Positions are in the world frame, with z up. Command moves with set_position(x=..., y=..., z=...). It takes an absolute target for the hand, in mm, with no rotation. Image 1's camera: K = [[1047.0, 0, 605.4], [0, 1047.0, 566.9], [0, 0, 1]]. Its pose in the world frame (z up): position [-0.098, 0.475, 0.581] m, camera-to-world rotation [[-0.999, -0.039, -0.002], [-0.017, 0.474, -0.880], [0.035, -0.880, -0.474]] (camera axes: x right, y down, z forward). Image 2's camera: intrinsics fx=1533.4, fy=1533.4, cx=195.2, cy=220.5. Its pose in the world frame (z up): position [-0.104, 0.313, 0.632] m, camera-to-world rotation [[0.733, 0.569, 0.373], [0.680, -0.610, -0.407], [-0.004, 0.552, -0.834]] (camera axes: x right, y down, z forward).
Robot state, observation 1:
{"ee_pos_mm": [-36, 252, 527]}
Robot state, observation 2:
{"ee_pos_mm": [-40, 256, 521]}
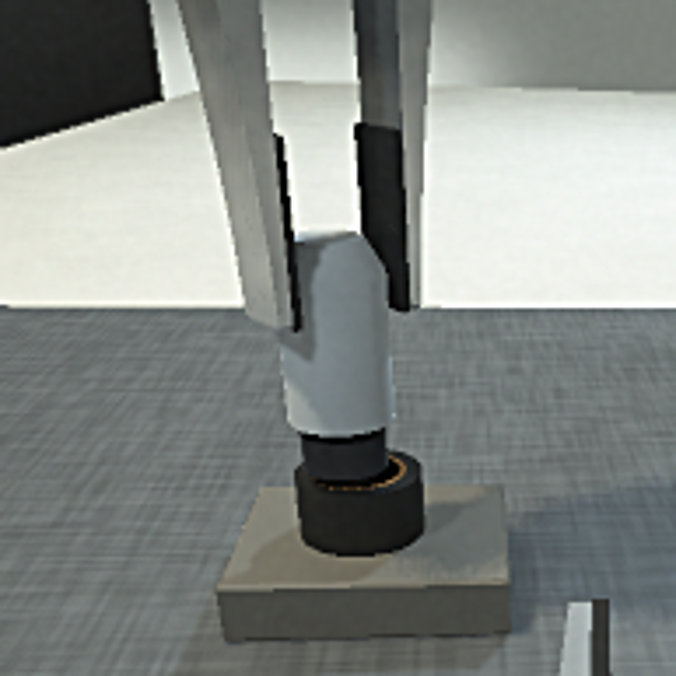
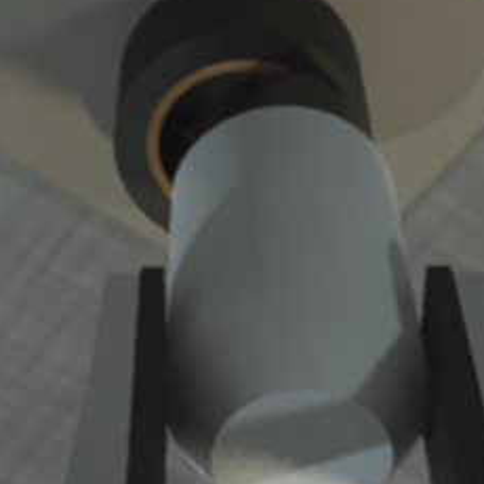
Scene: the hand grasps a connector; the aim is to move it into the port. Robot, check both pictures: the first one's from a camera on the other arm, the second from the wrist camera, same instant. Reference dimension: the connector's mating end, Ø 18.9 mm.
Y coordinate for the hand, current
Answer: 256 mm

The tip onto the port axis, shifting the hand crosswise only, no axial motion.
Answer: set_position(x=-42, y=252, z=521)

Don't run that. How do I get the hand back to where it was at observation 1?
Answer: set_position(x=-36, y=252, z=527)
